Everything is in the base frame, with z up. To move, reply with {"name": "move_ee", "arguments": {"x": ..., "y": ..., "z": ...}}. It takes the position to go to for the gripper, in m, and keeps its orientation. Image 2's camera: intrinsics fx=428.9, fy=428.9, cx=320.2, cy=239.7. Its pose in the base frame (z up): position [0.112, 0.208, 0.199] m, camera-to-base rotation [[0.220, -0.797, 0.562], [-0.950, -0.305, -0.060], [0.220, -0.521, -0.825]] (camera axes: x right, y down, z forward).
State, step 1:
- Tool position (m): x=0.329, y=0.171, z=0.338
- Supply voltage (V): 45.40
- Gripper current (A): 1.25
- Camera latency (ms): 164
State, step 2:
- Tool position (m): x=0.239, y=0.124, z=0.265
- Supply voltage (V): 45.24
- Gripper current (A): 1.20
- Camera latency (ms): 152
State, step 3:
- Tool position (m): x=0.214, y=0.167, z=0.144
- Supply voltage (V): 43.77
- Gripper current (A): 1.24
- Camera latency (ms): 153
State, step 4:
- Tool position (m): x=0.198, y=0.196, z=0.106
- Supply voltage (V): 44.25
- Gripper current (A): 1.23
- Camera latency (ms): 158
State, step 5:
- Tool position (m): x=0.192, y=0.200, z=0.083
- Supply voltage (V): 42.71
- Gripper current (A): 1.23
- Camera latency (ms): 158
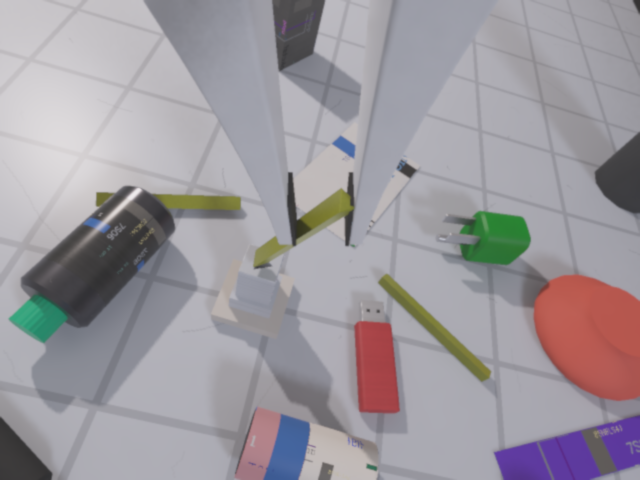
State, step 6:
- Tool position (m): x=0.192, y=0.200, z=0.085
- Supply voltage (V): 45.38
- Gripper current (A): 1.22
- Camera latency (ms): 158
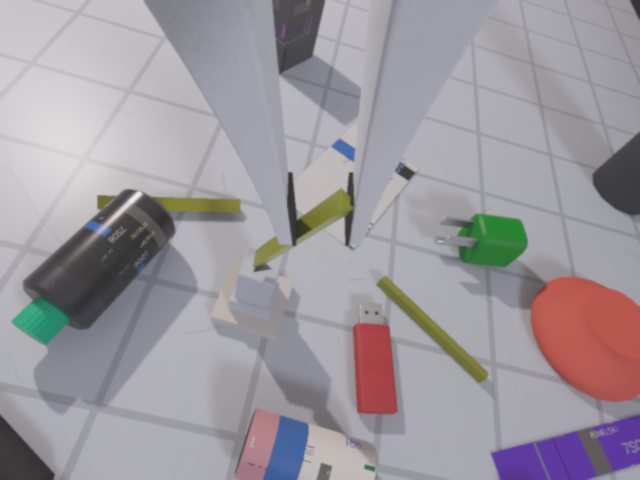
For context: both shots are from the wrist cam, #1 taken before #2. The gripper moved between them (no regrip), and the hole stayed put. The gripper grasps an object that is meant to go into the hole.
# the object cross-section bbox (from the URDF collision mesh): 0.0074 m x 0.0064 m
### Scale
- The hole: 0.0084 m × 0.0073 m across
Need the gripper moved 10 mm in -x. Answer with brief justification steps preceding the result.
Now at x=0.192, y=0.200, z=0.085
Move by x=-0.010, y=0.000, z=0.000
x: 0.192 - 0.010 = 0.182
y: 0.200 + 0.000 = 0.200
z: 0.085 + 0.000 = 0.085
Final answer: {"name": "move_ee", "arguments": {"x": 0.182, "y": 0.200, "z": 0.085}}

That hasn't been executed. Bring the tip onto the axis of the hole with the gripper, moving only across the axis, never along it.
{"name": "move_ee", "arguments": {"x": 0.193, "y": 0.199, "z": 0.085}}

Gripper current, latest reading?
1.22 A
